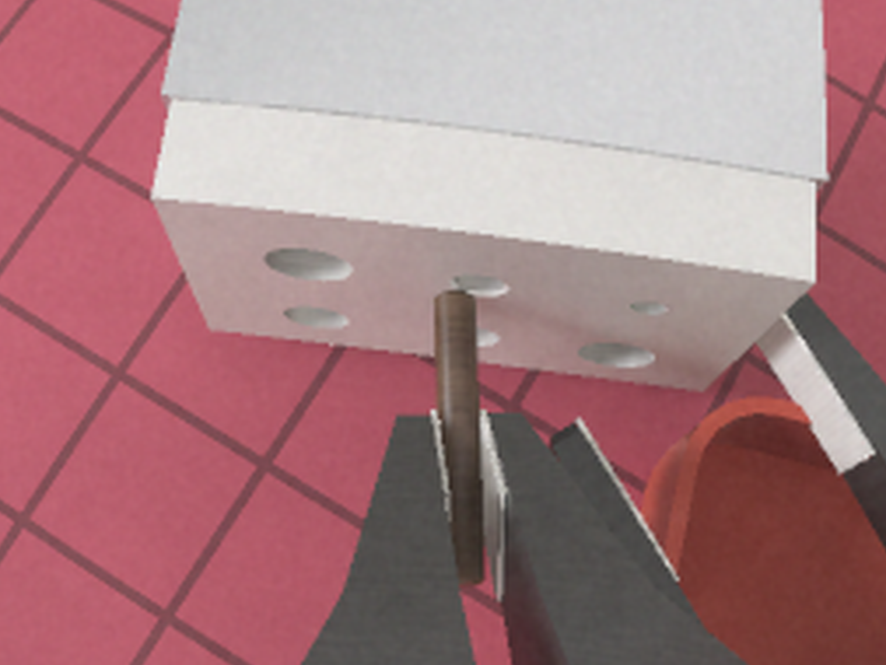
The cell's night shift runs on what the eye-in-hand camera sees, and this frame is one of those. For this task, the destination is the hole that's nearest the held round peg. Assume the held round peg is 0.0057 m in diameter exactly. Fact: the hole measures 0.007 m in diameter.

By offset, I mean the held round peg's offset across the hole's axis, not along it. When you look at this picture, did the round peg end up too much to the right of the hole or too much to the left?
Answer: left
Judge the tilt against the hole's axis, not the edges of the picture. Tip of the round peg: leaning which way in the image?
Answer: Left
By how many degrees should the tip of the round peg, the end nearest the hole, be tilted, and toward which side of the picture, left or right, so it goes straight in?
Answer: 8° to the right
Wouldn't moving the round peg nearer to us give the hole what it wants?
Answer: Yes
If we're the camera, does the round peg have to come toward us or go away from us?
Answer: toward us
